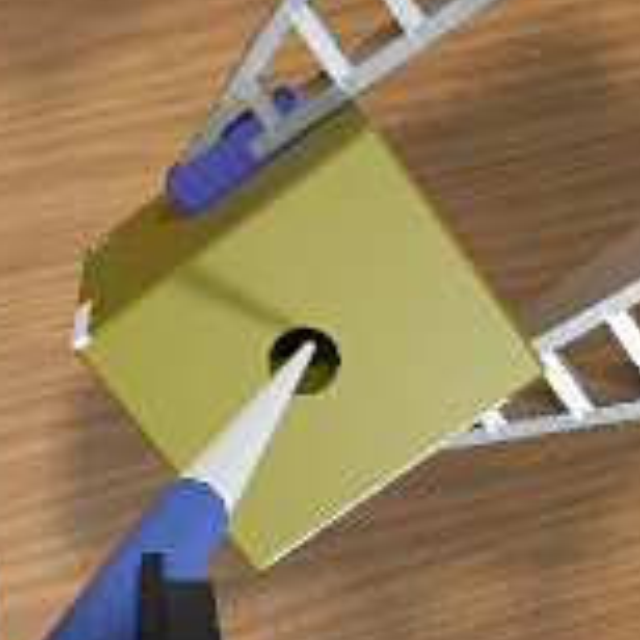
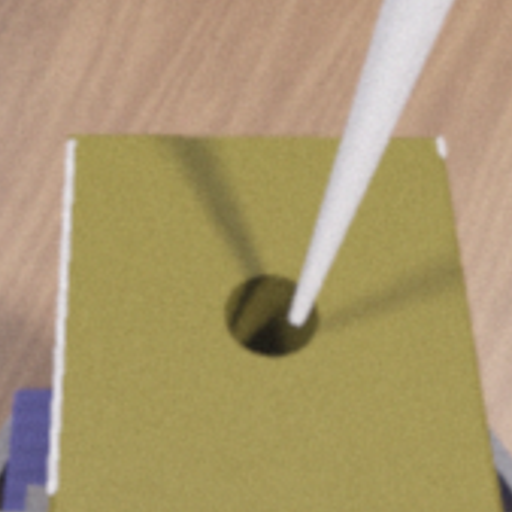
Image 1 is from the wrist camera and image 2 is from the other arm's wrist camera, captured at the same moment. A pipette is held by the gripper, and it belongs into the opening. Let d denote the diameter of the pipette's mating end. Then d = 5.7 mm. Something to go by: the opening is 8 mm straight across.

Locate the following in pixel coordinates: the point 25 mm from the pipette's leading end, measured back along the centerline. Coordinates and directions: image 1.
(255, 423)
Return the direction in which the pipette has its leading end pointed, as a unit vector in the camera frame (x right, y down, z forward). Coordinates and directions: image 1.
[0.29, -0.33, 0.90]
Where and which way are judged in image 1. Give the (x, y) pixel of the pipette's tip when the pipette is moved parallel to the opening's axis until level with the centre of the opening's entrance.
(307, 340)
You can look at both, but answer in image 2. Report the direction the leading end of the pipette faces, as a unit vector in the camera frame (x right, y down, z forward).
[-0.18, 0.72, 0.67]
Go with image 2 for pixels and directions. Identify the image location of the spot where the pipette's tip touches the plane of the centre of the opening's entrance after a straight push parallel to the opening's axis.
(293, 333)
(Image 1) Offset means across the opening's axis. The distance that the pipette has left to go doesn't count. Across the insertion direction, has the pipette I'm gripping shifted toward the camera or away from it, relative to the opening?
It has shifted toward the camera.
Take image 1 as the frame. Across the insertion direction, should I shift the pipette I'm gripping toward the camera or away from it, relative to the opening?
I should shift it away from the camera.
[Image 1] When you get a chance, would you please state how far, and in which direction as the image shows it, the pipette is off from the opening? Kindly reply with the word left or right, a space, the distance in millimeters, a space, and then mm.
right 1 mm
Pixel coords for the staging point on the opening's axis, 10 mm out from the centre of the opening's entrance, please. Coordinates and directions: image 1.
(313, 389)
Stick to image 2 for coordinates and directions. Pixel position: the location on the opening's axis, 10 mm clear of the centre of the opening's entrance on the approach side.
(283, 249)
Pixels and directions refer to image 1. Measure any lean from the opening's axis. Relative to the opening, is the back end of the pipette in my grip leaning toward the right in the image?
No
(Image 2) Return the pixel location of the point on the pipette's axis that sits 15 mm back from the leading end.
(350, 175)
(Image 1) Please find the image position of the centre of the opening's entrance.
(304, 361)
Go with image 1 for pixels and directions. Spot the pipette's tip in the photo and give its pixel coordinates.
(309, 346)
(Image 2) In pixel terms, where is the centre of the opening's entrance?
(271, 315)
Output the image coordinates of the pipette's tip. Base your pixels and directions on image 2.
(296, 318)
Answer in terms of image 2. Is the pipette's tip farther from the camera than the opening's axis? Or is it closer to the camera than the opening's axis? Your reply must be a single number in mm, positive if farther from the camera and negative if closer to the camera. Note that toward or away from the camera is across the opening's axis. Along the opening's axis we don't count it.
-1
